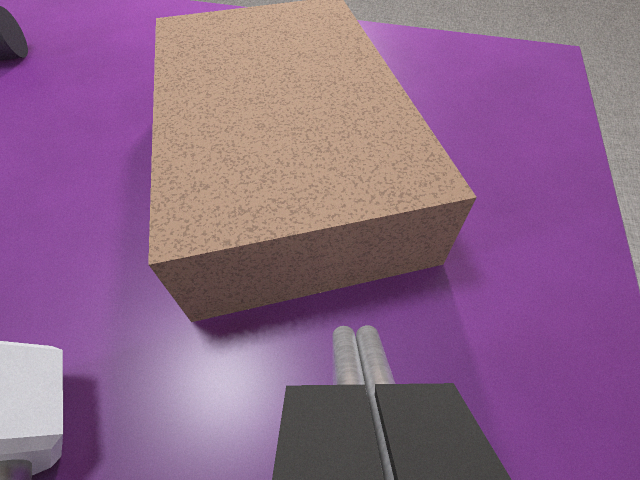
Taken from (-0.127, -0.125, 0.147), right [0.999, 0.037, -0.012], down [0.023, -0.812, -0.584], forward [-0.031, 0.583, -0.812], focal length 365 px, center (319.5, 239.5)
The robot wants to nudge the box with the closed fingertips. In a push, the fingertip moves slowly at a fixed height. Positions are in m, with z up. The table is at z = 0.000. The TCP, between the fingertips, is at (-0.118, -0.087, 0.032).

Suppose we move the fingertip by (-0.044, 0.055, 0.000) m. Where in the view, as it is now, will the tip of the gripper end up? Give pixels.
(244, 219)

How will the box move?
It slides, and turns clockwise by about 10° (seen from above).

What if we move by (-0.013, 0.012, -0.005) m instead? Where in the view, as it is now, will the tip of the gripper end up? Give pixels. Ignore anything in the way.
(316, 326)

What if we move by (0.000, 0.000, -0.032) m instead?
(349, 384)

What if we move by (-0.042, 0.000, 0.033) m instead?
(194, 308)

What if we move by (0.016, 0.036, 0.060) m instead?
(435, 125)

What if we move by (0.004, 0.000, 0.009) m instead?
(370, 347)

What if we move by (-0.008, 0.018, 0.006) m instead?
(330, 295)
